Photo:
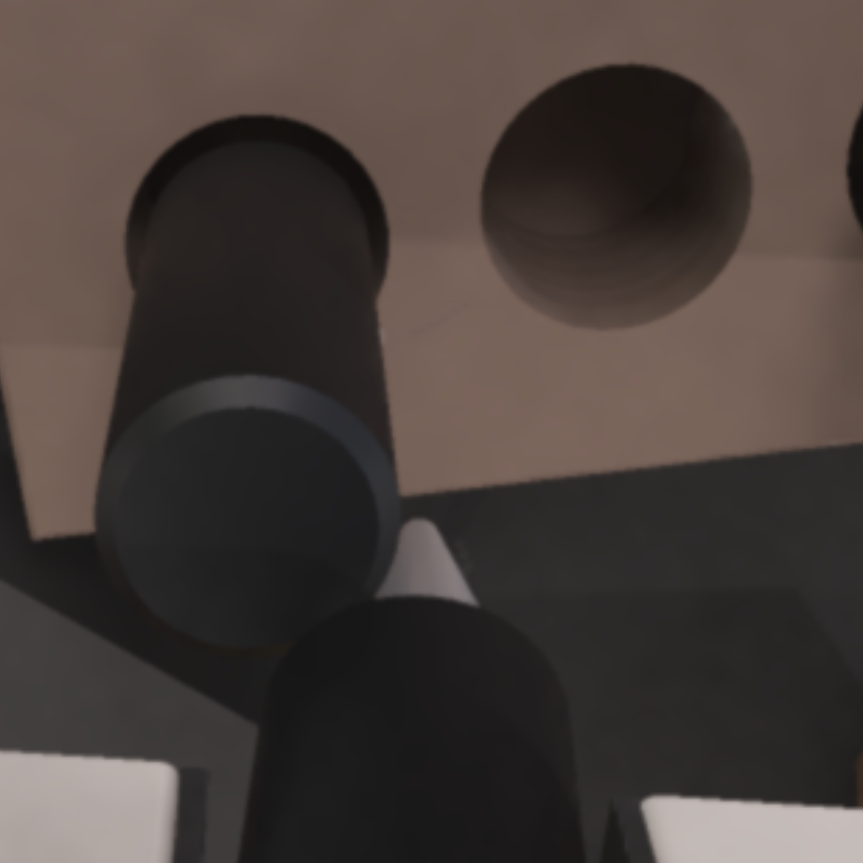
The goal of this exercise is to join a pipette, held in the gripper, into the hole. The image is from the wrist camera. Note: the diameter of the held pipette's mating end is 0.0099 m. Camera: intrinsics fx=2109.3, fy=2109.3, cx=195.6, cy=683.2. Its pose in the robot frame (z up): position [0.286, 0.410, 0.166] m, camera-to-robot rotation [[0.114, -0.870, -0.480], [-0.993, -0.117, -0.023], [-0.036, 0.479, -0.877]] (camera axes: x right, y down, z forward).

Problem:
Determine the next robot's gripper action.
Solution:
Swing the pipette's tail end 3.5° right, pivoting on its tip. Shift the pipette 1.5 cm right and 0.6 cm closer to the camera. Then push it straight in.
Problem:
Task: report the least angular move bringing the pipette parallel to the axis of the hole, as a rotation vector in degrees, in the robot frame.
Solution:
[4, 0, 0]
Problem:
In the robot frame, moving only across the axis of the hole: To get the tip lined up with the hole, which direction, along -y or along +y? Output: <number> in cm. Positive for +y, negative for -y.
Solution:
-1.1
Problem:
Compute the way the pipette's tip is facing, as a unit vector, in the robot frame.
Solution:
[0.00, -0.07, -1.00]
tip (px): (419, 536)
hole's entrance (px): (615, 201)
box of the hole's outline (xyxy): [480, 63, 751, 330]
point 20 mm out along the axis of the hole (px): (669, 309)
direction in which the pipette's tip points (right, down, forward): [0.10, -0.47, 0.88]
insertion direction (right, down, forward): [0.04, -0.48, 0.88]
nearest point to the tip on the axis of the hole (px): (683, 337)
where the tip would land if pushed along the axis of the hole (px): (396, 374)
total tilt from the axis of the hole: 3.9°
